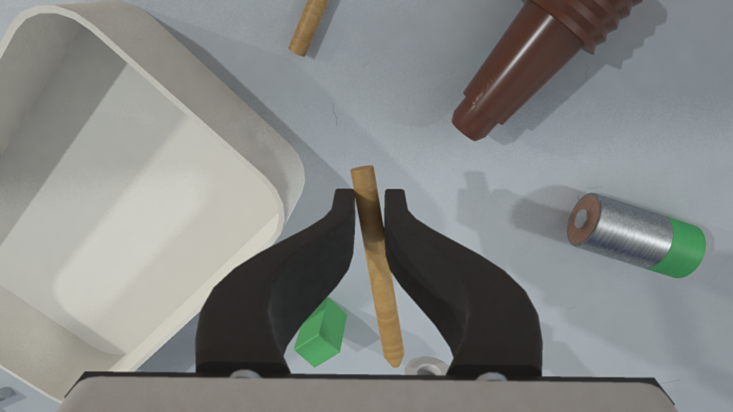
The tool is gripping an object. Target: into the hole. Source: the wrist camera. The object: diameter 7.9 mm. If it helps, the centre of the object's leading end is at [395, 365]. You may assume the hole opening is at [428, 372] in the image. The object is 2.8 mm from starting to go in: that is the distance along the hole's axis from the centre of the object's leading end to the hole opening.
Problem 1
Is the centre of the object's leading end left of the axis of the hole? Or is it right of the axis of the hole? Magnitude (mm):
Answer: left, 12 mm
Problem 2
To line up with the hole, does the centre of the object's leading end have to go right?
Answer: yes
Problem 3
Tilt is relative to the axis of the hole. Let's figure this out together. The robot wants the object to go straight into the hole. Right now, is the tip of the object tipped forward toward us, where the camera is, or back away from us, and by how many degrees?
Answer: Forward toward us, 8.0 degrees.
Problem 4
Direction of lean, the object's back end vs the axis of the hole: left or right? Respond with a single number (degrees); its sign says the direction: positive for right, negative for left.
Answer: -11.0
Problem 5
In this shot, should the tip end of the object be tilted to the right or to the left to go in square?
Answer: It should be tilted to the left.
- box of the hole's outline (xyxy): [417, 365, 439, 381]
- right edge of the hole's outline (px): [439, 373]
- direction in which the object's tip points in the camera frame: [0.17, 0.96, 0.23]
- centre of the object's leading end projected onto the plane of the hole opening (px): [395, 371]
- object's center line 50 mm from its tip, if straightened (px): [400, 244]
